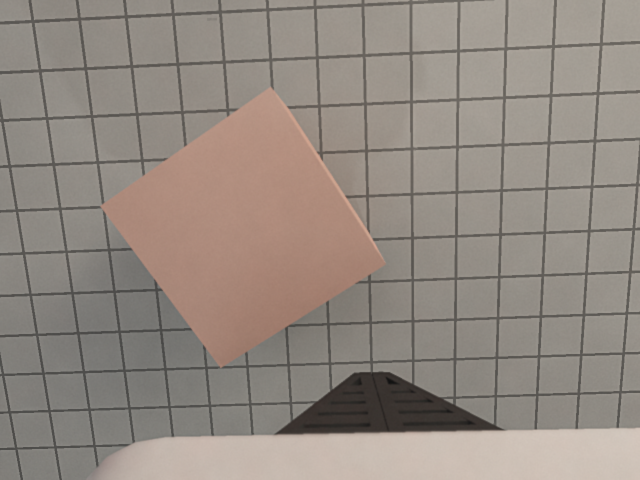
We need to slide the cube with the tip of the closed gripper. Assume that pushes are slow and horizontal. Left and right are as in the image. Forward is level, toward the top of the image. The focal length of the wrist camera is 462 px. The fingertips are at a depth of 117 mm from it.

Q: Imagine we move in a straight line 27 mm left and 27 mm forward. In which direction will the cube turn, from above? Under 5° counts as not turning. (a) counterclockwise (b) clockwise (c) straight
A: b

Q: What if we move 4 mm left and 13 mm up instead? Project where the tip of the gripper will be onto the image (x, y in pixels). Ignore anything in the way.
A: (357, 430)

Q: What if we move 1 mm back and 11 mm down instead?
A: (367, 383)

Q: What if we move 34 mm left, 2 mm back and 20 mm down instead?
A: (248, 369)

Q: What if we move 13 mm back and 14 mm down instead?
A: (366, 416)

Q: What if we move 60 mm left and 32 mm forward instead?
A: (123, 275)
